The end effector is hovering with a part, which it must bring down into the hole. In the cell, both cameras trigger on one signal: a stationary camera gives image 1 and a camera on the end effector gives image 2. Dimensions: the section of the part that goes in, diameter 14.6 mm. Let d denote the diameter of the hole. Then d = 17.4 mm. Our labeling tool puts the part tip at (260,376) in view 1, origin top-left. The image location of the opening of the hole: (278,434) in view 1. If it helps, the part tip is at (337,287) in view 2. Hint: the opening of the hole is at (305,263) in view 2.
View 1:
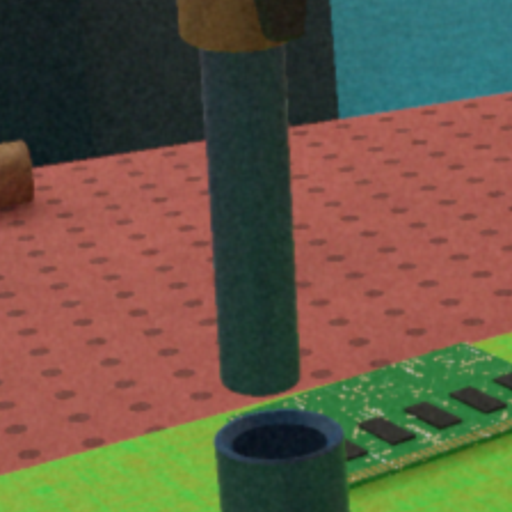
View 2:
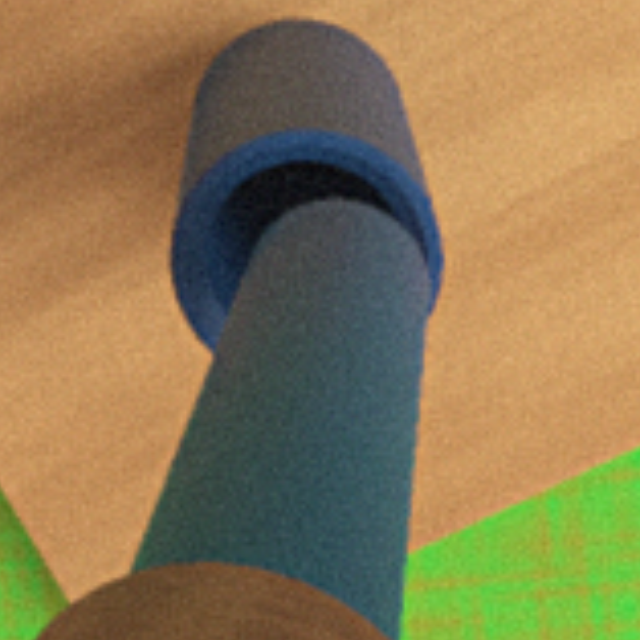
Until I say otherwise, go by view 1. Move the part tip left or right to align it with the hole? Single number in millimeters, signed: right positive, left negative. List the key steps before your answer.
Tip at (260,376), hole at (278,434)
Gap along the axis ≈ 10.6 mm
Pushed straight in, it lands at (265,431)
Its miss has a component of 13.2 px left
Scale that way ≈ 5.55 px/mm
Offset = 13.2 / 5.55 = 2.4 mm
=> 2.4
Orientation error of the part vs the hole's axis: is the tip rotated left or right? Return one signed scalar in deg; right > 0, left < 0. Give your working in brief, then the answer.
Tip at (260,376)
50 mm back along its center line: (246,118)
If it were straight, that would be at (237,109)
The difference has a component of 7.9 px right
At about 5.76 px/mm, that's 7.9 / 5.76 = 1.4 mm
Its back end leans asin(1.4 / 50) = 2° that way, so its tip points left
=> -2
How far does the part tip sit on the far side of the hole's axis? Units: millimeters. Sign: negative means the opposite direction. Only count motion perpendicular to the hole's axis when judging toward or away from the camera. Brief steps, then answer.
View 1: tip at (260,376), hole at (278,434)
View 2: tip at (337,287), hole at (305,263)
Let g be the gap along the axis, d the offset away from view 1's camera, and s the offset to the right in view 1
s ≈ -2.4 mm
In view 1 it looks 10.3 mm out along the axis: 0.91 g + 0.41 d = 10.3
In view 2 it looks 2.4 mm across the axis (right is positive): 0.92 d - 0.4 s = 2.4
Solving: g = 10.6 mm, d = 1.6 mm
=> 1.6
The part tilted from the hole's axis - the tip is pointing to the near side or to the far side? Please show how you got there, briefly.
If it were straight, the part would be seen about 68° from end-on
It's seen about 61° from end-on
Its back end leans 68 - 61 = 7° to the near side, so its tip points to the far side
=> far side
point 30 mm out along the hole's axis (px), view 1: (265,276)
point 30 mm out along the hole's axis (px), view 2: (313,406)
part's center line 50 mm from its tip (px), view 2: (265,598)
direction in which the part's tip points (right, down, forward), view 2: [0.19, -0.20, 0.96]
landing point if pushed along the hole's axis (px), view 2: (333,244)
